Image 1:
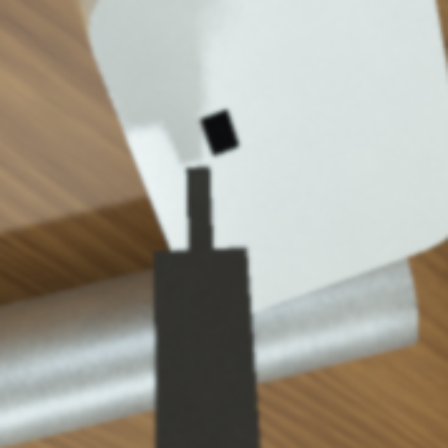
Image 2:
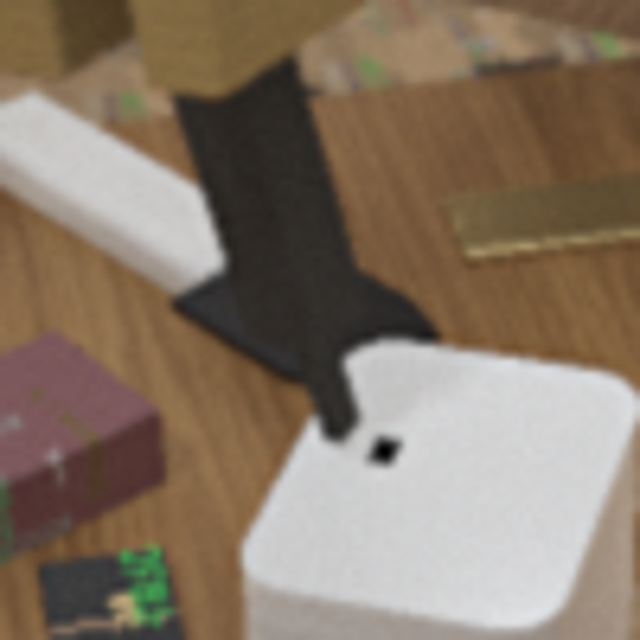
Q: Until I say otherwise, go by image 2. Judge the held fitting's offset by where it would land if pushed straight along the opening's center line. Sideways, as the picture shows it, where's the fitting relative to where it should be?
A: Too far left
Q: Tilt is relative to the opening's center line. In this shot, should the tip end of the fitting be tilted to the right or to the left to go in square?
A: It should be tilted to the left.
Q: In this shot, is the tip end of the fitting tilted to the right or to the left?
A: It's tilted to the right.
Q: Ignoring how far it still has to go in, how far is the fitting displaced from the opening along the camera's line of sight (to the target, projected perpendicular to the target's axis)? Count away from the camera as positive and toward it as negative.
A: -0.8 mm
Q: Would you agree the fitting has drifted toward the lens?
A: Yes
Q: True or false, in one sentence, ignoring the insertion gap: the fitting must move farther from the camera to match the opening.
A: True, it must move farther from the camera.
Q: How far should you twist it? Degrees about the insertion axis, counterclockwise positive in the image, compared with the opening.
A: +14
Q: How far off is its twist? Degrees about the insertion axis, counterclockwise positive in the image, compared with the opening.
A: -14
